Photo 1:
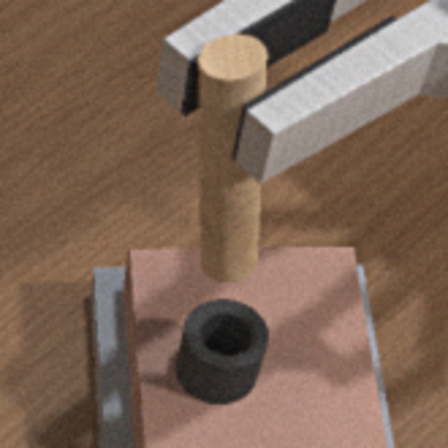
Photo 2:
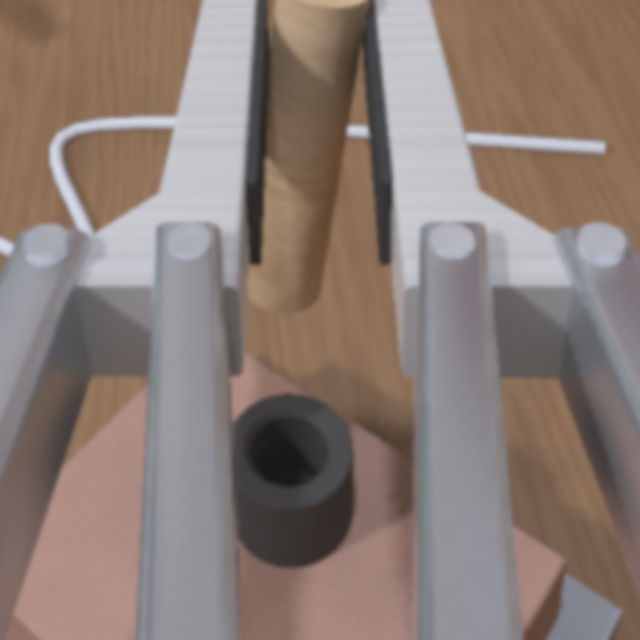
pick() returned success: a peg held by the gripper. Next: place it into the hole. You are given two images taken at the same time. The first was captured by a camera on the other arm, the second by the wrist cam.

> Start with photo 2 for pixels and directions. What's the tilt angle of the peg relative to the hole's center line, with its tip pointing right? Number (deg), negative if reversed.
-8

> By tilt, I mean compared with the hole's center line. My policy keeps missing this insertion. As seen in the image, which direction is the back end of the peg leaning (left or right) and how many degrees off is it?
Right, 8 degrees

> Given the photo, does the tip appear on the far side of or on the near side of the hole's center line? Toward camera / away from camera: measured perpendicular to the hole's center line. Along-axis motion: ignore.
Far side

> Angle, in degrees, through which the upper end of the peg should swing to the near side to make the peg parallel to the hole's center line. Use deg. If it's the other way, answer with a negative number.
+4

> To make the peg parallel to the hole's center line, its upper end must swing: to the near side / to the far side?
Near side
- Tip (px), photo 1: (229, 261)
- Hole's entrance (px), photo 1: (226, 332)
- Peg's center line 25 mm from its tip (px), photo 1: (230, 177)
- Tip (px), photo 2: (281, 283)
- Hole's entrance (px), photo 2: (288, 446)
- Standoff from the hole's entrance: 31.5 mm
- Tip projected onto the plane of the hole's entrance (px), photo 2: (286, 413)
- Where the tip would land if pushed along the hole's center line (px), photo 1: (208, 345)
